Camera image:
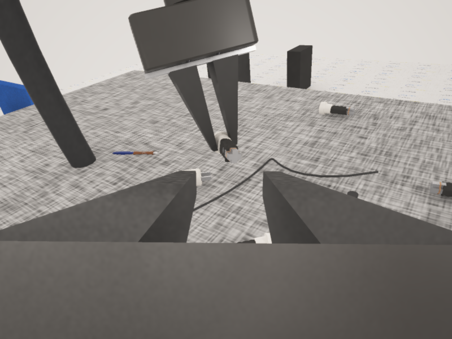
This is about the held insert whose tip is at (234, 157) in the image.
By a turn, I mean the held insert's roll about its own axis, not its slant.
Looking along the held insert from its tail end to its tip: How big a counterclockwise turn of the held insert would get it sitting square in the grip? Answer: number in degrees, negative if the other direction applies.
-18
